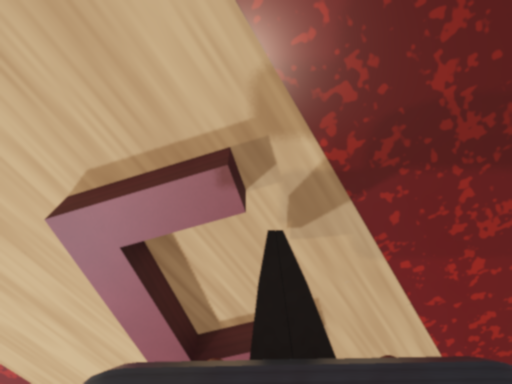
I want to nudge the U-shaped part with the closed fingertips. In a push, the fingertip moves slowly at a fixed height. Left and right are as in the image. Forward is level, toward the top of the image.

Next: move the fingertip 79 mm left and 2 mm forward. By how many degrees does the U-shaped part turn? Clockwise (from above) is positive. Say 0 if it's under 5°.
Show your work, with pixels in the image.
The push goes from (274, 244) to (78, 242).
In the image, it goes mostly left.
The center of mass is at (178, 294). Projected to the push's height, it's at (177, 299).
The push's line passes above the center of mass.
Pushing left, above the center of mass, turns it counterclockwise.
Answer: -19
